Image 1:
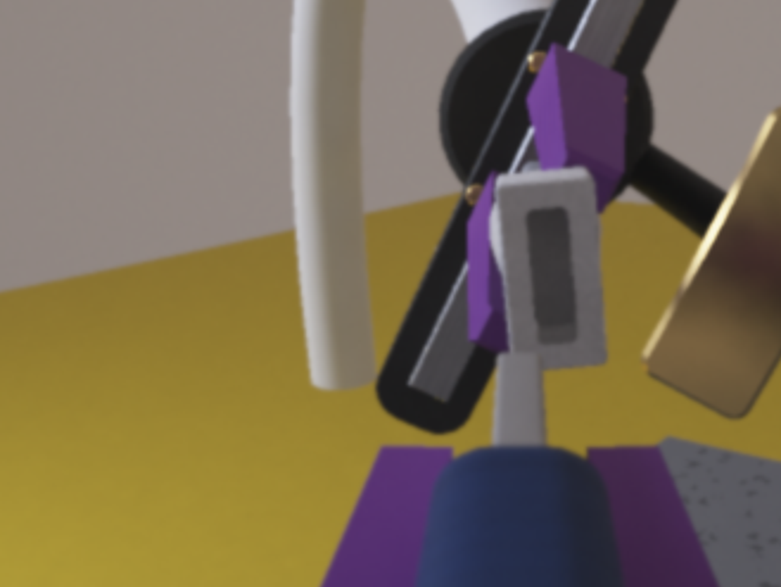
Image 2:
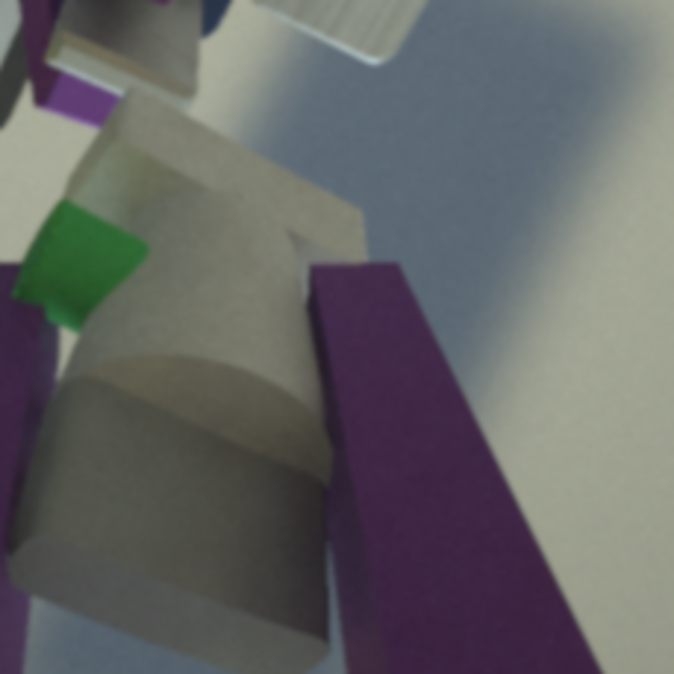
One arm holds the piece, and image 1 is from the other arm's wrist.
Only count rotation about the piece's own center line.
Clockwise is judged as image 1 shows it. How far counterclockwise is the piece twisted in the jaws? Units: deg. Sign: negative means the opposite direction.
30
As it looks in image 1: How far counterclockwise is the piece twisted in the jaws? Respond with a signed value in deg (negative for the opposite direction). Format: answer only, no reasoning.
30
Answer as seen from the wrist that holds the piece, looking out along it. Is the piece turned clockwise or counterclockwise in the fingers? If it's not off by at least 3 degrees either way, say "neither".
clockwise
